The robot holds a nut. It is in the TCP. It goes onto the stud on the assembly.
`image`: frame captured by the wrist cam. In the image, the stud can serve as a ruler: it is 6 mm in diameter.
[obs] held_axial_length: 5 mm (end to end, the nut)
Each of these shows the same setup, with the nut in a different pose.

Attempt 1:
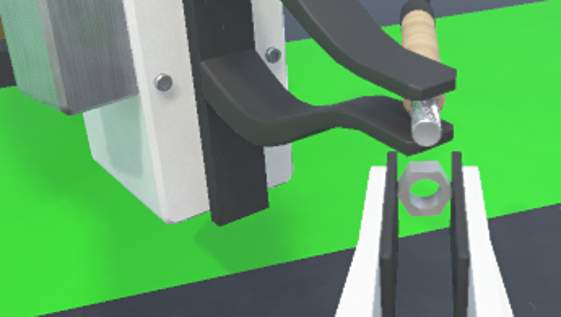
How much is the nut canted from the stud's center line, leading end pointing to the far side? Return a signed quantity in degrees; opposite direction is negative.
2

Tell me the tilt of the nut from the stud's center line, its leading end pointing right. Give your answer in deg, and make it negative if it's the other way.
-2

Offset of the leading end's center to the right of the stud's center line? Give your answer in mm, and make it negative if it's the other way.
-1

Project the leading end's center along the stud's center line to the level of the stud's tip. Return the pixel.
(423, 179)

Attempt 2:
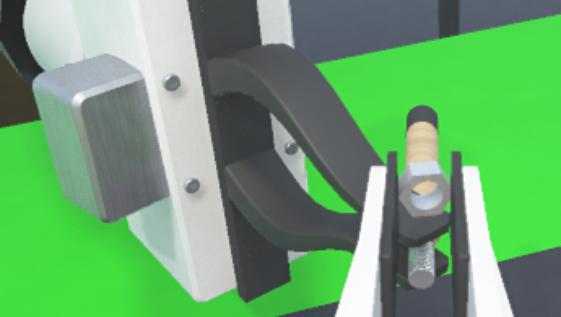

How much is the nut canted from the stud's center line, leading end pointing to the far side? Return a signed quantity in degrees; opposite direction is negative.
-1

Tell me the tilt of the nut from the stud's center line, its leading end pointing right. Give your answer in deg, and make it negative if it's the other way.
-10

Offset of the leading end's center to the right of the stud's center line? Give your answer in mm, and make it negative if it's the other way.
0

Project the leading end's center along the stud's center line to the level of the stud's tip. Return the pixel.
(422, 178)

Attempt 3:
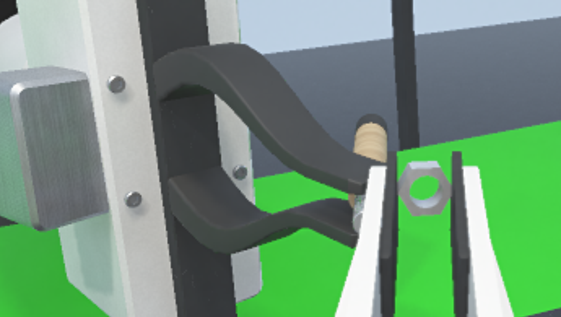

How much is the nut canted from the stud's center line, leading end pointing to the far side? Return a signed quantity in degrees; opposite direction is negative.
2

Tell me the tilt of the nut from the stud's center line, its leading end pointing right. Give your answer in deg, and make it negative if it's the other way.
-5

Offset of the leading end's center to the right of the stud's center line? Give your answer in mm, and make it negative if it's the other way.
12

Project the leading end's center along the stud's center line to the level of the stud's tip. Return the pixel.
(421, 178)

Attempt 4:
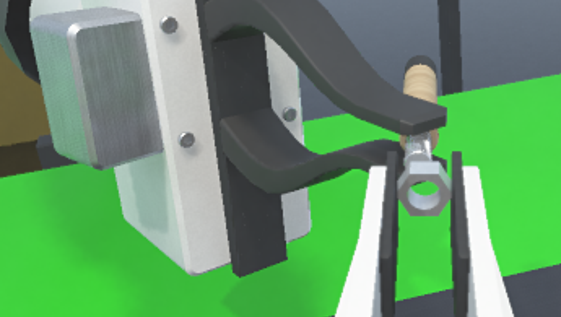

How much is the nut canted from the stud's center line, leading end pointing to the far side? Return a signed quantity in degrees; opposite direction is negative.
-8

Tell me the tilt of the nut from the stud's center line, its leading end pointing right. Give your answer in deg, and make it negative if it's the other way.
1

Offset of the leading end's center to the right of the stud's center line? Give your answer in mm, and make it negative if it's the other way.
1

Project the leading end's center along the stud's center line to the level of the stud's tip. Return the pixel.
(425, 166)

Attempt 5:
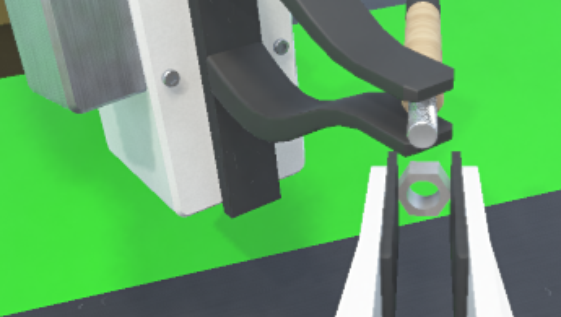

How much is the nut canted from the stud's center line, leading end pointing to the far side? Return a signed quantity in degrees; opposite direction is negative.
1

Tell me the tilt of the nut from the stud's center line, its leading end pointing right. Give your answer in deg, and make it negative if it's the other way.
3

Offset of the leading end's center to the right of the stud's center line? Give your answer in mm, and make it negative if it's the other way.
0

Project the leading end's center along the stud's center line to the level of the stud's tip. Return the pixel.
(424, 180)

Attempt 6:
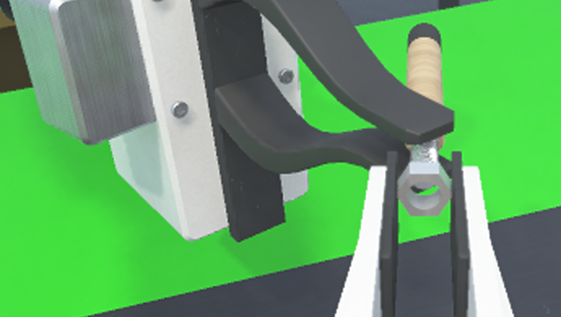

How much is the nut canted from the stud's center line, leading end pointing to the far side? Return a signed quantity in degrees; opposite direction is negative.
0

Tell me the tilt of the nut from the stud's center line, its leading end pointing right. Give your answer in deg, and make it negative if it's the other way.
0

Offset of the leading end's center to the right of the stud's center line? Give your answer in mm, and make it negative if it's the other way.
0

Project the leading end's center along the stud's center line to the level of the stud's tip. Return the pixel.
(424, 177)

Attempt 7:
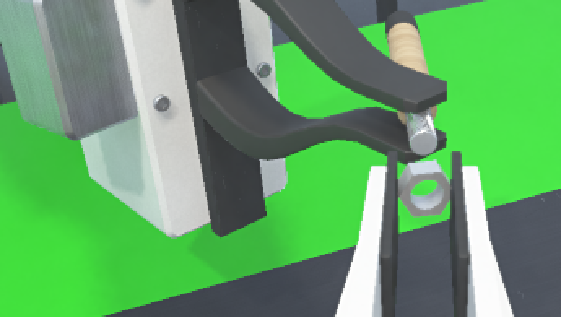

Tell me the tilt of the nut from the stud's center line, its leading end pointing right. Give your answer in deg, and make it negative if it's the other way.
-6

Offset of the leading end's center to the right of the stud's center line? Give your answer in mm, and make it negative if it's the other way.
-2

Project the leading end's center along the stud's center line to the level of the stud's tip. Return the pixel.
(417, 157)
